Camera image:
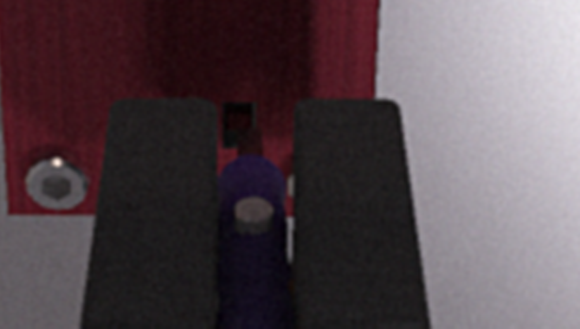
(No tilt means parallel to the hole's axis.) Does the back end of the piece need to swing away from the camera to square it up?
Yes
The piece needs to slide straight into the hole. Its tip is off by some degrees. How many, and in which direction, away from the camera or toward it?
2 degrees, away from the camera.
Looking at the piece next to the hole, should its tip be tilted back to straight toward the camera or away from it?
Its tip should be tilted back toward the camera.
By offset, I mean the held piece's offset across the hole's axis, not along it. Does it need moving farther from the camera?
No.
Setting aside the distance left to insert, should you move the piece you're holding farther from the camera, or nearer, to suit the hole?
Nearer
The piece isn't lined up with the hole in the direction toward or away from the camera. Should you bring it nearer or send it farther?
Nearer
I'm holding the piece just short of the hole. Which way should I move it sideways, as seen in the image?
Left.
